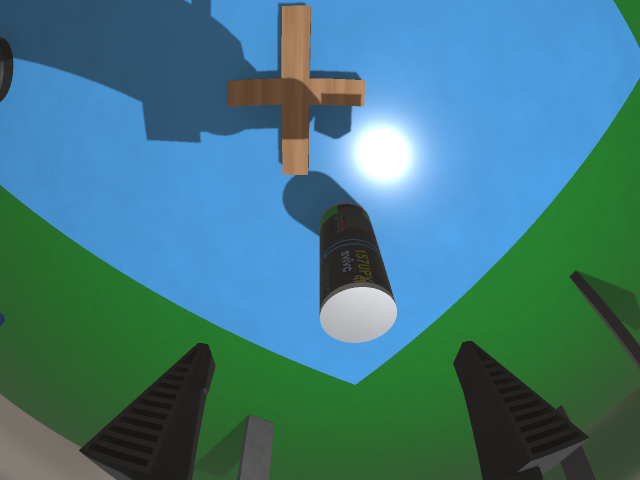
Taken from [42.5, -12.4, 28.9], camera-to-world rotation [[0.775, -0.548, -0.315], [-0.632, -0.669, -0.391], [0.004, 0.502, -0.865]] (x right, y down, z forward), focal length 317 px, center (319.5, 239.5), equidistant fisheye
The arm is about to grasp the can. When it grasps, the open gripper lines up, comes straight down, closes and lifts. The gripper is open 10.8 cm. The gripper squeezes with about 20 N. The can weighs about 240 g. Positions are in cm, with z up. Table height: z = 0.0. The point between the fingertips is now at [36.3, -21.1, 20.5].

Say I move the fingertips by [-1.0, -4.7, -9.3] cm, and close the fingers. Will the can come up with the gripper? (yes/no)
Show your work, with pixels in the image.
Open fingertips: [286, 294] and [429, 293]
Their height above the table: 11.2 cm
Way in: clear.
The fingers overlap it by 2.2 cm from their tips.
Width at the pads: 5.2 cm
Once gripped, the pads press on it head-on.
Weight: about 240 g
Center of mass: [350, 262], 0.2 cm horizontally from the middle of where it's gripped
The pads can hold that.
Answer: yes

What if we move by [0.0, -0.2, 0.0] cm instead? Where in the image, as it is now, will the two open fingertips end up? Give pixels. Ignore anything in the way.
[216, 357] and [459, 355]

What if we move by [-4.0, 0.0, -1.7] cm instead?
[178, 355] and [379, 362]
